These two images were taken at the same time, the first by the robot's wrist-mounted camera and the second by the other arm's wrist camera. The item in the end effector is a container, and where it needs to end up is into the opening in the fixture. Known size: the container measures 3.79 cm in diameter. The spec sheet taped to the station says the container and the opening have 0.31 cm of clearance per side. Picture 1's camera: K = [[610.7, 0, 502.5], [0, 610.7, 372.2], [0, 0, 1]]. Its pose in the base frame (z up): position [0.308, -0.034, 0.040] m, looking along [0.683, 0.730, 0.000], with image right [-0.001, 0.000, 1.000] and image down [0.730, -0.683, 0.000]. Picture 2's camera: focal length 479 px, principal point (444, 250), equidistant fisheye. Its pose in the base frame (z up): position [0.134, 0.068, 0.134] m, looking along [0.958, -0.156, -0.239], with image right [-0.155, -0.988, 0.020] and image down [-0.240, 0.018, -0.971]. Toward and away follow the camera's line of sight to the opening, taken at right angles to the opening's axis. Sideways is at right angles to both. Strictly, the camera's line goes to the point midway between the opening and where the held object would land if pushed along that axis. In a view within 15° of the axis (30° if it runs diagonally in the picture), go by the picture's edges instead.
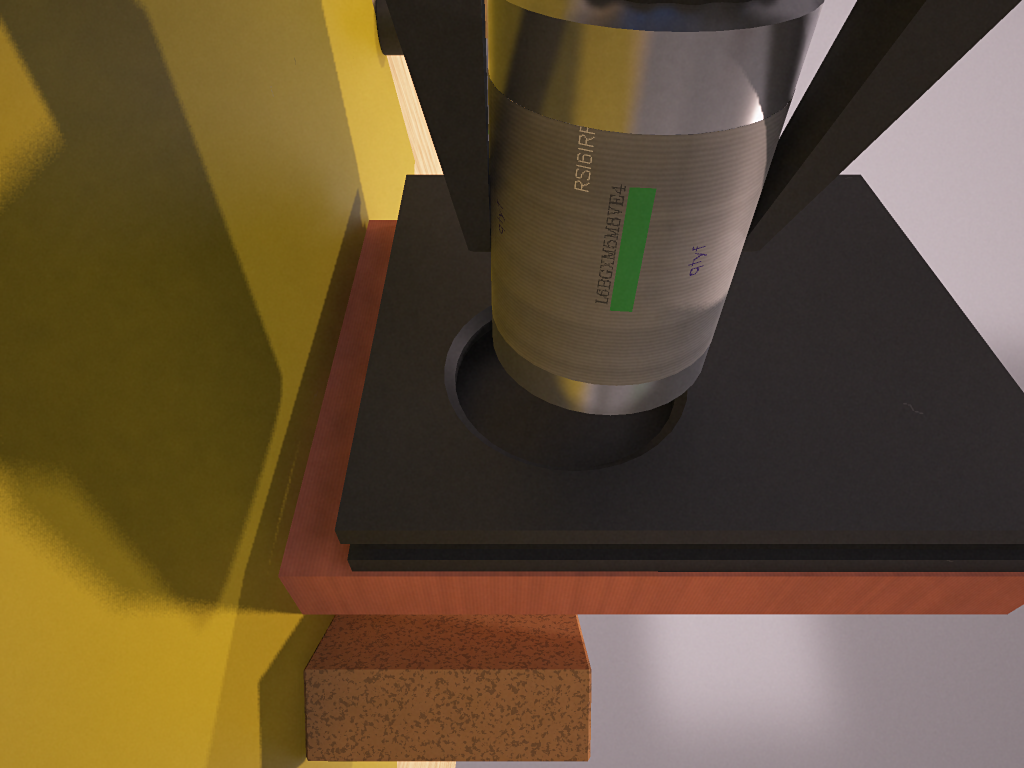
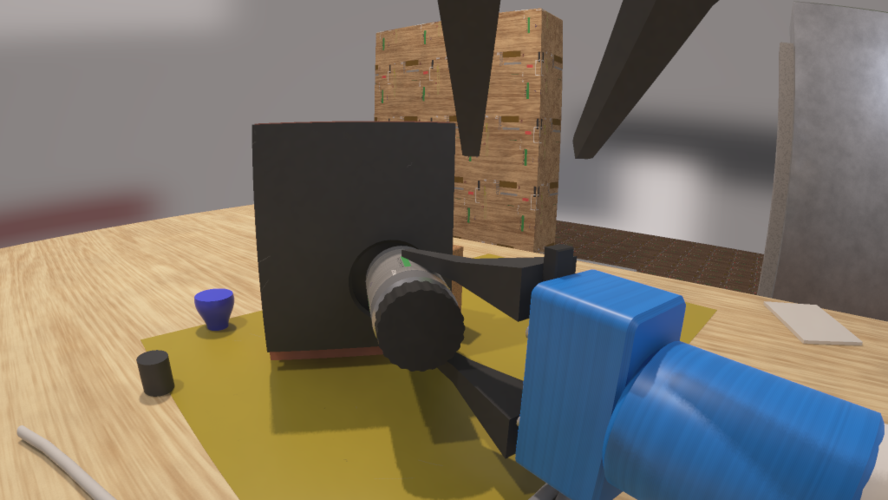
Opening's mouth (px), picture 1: (565, 368)
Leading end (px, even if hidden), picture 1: (596, 342)
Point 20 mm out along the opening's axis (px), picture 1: (573, 291)
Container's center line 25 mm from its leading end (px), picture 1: (614, 223)
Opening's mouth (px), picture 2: (391, 281)
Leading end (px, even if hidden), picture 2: (400, 279)
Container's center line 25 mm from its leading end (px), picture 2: (406, 294)
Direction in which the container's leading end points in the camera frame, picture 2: [-0.20, -0.24, 0.95]
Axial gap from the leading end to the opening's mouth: 11 mm
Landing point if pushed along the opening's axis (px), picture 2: (397, 273)
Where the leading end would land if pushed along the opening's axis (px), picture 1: (590, 382)

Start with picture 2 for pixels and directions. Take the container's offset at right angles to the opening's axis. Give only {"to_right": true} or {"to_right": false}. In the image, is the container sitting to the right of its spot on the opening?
{"to_right": true}

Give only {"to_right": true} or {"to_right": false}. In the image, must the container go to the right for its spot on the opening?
{"to_right": false}

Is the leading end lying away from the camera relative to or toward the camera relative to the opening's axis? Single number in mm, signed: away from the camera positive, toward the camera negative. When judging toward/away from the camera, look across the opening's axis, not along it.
-3

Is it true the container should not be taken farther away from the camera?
No

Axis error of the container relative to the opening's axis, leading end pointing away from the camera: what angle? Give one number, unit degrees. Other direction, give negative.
1

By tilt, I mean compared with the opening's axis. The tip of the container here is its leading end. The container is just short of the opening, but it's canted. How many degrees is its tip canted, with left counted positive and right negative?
-2°

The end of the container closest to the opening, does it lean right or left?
It leans right.

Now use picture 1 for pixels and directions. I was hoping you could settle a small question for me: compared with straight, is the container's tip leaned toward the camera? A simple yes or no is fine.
Yes

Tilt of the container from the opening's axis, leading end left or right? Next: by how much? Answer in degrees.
0 degrees

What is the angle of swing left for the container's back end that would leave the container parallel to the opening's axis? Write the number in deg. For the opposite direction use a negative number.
0
